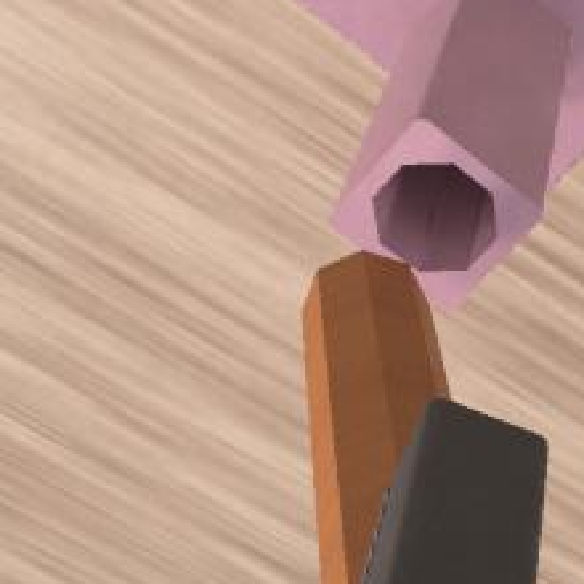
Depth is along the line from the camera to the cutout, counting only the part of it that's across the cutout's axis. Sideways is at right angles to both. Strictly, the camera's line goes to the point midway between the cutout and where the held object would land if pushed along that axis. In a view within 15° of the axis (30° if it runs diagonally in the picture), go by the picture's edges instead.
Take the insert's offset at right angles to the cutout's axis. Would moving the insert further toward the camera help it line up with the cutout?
Yes

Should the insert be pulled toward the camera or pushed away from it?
pulled

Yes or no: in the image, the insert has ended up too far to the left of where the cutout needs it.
Yes

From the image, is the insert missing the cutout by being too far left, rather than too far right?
Yes

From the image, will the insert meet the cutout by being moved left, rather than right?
No

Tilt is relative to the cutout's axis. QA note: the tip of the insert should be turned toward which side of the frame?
Right

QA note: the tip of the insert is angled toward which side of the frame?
Left

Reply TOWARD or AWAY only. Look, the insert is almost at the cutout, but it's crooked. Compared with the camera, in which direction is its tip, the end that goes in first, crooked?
AWAY
